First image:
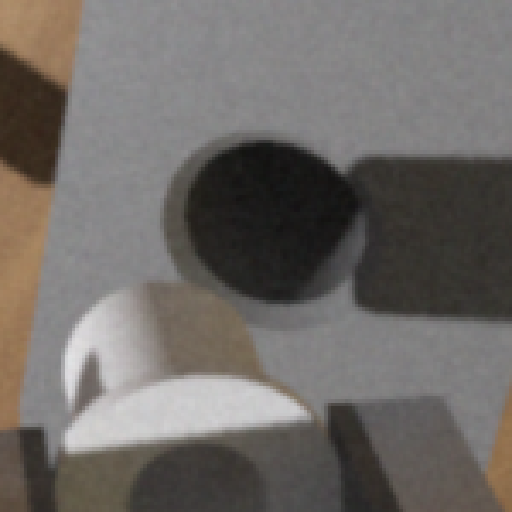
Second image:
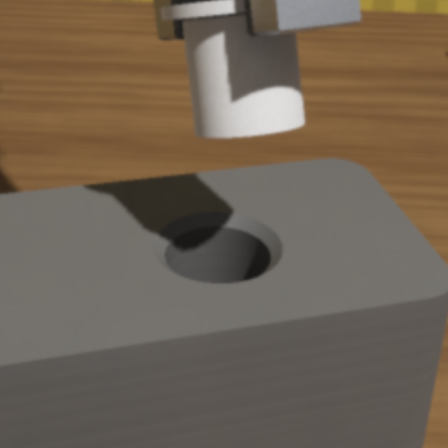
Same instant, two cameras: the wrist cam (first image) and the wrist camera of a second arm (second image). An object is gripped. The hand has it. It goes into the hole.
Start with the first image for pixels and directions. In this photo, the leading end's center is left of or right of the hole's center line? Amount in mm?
4.9 mm left

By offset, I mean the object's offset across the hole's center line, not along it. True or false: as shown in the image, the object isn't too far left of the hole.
False

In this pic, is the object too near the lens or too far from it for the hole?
Too far

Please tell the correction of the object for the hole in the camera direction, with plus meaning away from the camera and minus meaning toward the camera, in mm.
-3.7 mm

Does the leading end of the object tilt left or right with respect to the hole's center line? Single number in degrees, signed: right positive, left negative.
-21

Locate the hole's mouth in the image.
(270, 232)

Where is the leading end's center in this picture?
(159, 365)

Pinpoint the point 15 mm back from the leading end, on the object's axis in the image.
(186, 462)

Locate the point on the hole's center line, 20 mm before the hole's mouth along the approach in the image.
(234, 325)

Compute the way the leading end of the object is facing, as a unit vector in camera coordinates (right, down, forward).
[-0.03, -0.33, 0.94]

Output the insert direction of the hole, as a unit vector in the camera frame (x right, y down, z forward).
[0.34, -0.30, 0.89]

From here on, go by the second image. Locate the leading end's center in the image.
(249, 128)

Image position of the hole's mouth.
(218, 245)

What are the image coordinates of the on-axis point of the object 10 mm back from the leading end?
(243, 66)

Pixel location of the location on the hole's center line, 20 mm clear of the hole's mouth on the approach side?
(222, 146)

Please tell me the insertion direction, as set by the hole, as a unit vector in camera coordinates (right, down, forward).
[-0.04, 0.85, 0.52]

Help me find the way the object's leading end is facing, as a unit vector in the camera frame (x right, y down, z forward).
[0.11, 0.97, 0.20]

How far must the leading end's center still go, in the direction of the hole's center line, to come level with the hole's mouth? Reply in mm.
25.6 mm

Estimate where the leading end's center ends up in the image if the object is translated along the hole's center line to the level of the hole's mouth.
(242, 260)

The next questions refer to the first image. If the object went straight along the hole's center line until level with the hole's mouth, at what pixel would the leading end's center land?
(214, 241)
